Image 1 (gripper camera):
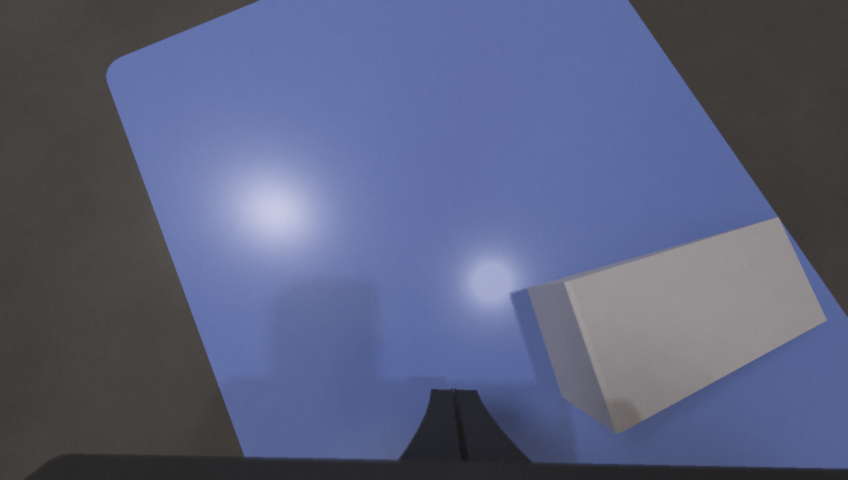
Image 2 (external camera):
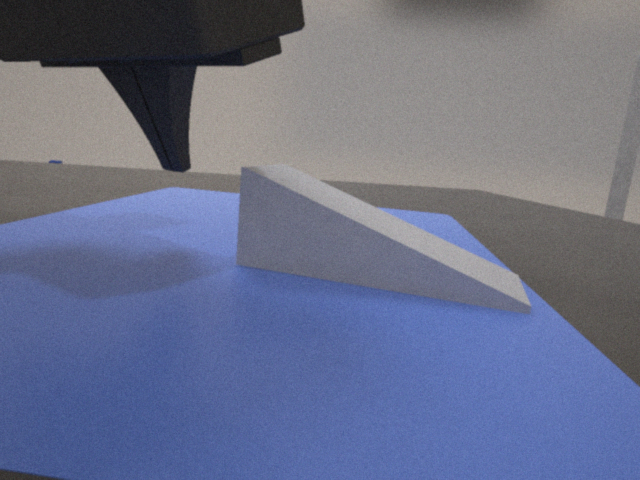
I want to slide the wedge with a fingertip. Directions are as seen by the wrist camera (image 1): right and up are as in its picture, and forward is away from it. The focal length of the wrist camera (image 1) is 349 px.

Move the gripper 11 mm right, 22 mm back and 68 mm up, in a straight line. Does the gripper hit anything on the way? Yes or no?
No
